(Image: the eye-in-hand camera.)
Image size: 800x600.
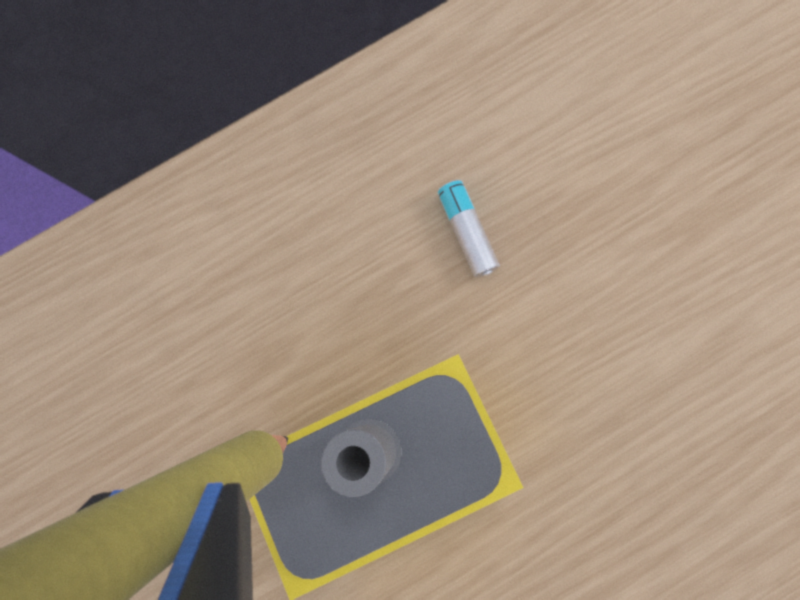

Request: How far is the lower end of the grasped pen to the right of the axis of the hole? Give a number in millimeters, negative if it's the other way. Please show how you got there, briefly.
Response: Leading end at (286, 438), hole at (353, 463)
Gap along the axis ≈ 55.6 mm
Pushed straight in, it lands at (332, 426)
Its miss has a component of 21.0 px left
Scale that way ≈ 3.07 px/mm
Offset = 21.0 / 3.07 = 6.8 mm
Answer: -6.8
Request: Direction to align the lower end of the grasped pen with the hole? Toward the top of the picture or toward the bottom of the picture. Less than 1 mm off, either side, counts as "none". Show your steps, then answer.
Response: Leading end at (286, 438), hole at (353, 463)
Gap along the axis ≈ 55.6 mm
Pushed straight in, it lands at (332, 426)
Its miss has a component of 36.2 px toward the top of the picture
Scale that way ≈ 3.18 px/mm
Offset = 36.2 / 3.18 = 11.4 mm
Answer: Down
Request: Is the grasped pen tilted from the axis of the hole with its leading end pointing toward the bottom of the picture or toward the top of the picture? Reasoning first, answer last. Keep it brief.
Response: Leading end at (286, 438)
50 mm back along its center line: (190, 499)
If it were straight, that would be at (191, 462)
The difference has a component of 37.3 px toward the bottom of the picture
At about 7.28 px/mm, that's 37.3 / 7.28 = 5.1 mm
Its tail end leans asin(5.1 / 50) = 6° that way, so its leading end points toward the top of the picture
Answer: Up
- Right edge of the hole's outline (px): (370, 463)
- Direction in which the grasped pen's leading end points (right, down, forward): [0.05, 0.06, 1.00]
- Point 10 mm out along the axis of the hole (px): (348, 466)
